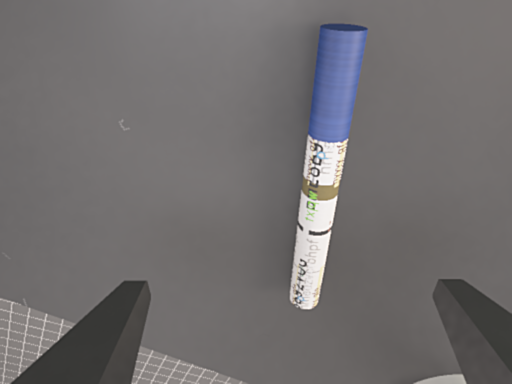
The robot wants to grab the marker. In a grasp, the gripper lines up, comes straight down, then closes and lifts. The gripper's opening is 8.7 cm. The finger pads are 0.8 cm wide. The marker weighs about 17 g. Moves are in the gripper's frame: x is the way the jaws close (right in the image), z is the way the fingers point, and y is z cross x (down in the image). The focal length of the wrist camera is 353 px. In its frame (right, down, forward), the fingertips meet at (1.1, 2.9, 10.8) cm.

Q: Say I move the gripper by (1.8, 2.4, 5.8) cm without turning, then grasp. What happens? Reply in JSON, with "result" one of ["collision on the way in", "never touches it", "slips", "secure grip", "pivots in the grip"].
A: {"result": "secure grip"}

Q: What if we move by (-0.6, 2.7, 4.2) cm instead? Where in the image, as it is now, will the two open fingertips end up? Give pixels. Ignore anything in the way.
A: (169, 256) and (365, 255)
